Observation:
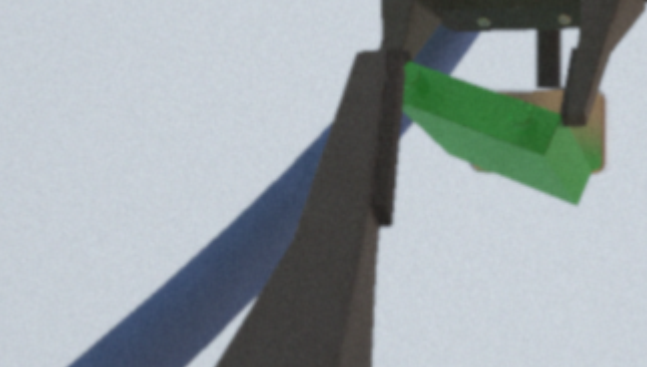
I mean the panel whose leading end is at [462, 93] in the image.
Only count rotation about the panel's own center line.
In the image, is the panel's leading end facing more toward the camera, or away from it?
Toward

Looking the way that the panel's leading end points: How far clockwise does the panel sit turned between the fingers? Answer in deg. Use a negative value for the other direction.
-19

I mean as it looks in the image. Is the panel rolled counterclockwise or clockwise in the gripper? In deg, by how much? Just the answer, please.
19° clockwise

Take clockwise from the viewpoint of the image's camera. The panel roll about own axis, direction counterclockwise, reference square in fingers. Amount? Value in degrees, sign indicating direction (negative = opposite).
-19
